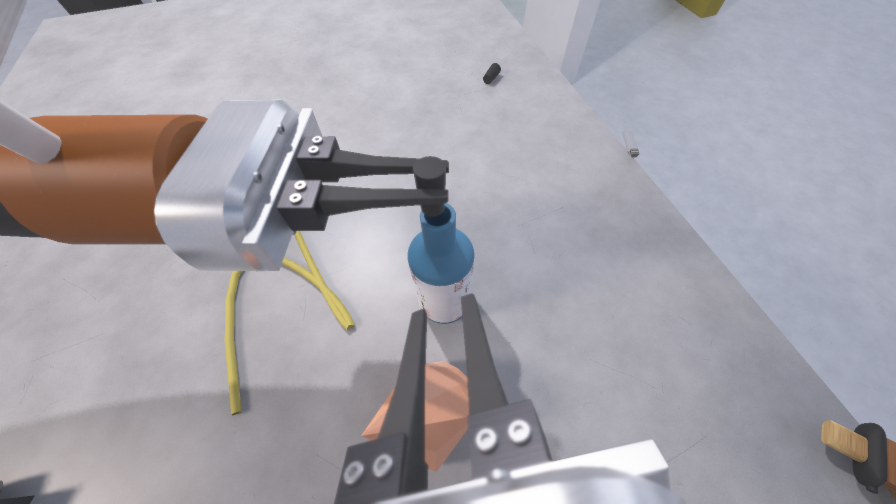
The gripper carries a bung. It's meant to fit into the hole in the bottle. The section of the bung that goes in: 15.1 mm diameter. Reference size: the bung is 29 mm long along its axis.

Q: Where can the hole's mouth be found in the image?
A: (437, 215)
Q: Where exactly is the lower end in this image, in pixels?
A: (432, 207)
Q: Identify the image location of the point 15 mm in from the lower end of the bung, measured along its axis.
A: (431, 188)
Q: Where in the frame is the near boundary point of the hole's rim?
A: (438, 226)
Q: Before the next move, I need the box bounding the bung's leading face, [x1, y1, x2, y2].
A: [421, 199, 444, 216]
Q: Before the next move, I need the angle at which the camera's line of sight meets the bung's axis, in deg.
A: 42
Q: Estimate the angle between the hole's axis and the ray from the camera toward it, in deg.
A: 37
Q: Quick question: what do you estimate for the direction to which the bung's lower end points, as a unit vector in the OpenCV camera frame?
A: [0.02, 0.56, 0.83]
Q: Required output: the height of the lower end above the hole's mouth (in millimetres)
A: 9
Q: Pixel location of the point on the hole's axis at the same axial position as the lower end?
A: (437, 205)
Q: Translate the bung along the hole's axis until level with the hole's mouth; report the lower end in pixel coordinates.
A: (433, 217)
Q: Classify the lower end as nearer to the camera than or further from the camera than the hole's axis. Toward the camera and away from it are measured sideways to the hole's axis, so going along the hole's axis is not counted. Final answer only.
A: nearer
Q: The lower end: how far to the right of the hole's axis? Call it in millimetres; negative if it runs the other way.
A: -2
